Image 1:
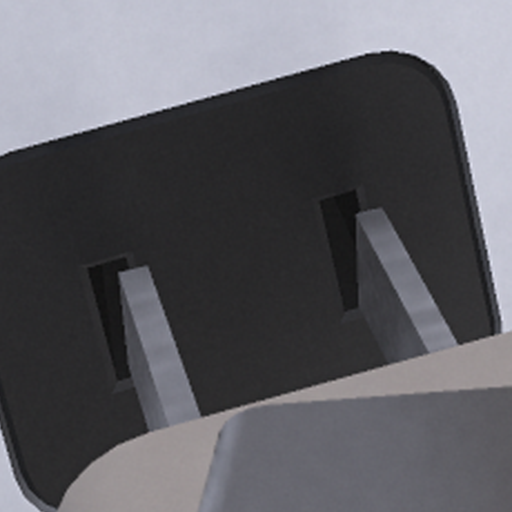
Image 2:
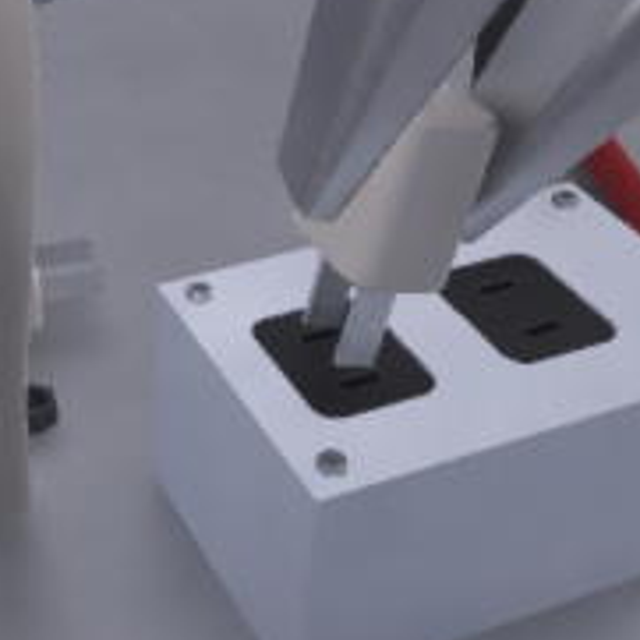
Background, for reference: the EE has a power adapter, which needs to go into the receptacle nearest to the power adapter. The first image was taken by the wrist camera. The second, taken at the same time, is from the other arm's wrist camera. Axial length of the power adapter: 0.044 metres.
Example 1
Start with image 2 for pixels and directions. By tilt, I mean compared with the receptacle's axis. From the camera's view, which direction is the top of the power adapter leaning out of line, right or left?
Right
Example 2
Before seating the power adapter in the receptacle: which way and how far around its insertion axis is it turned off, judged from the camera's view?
clockwise 6°
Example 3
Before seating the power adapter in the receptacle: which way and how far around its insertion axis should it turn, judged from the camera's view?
counterclockwise 6°
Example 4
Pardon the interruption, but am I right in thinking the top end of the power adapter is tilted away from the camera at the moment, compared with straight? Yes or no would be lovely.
Yes
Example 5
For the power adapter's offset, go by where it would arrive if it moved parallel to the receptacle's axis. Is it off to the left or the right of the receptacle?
left
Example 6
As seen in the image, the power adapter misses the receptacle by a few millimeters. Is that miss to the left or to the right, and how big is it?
To the left, 1.2 mm
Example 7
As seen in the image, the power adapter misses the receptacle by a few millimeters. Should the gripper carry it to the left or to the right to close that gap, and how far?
To the right, 1.2 mm
